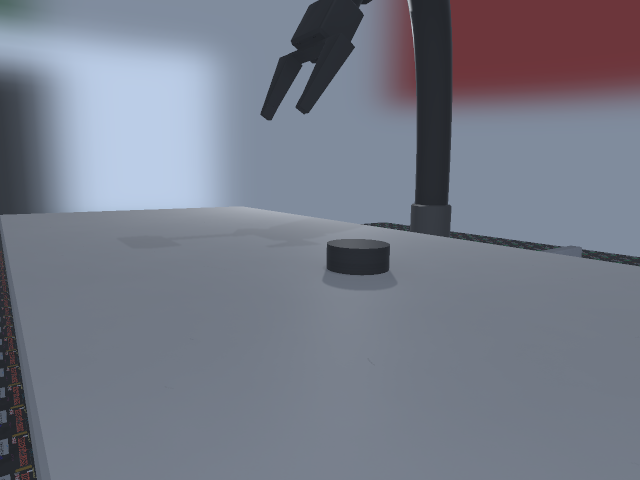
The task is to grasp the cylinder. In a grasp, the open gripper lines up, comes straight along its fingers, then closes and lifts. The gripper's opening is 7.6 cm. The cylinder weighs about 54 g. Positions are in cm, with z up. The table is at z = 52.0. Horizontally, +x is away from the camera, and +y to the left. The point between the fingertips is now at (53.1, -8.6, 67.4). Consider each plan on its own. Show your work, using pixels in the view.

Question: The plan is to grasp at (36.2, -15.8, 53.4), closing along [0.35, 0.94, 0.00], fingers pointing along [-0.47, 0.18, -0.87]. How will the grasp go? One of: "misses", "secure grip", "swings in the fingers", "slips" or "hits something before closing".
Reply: Open fingertips: (308, 256) and (394, 263)
Their height above the table: 1.4 cm
Way in: clear.
The fingers overlap it by 1.5 cm from their tips.
They meet a corner or a slope.
That's too steep for friction to hold.
Answer: slips

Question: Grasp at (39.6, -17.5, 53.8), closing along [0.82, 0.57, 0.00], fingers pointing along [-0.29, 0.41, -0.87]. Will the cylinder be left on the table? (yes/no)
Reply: Open fingertips: (341, 242) and (394, 254)
Their height above the table: 1.8 cm
Way in: clear.
The fingers overlap it by 1.0 cm from their tips.
Width at the pads: 5.6 cm
Once gripped, the pads press on it about 5° from head-on.
Weight: about 54 g
Center of mass: (357, 255)
The pads can hold that.
Answer: no
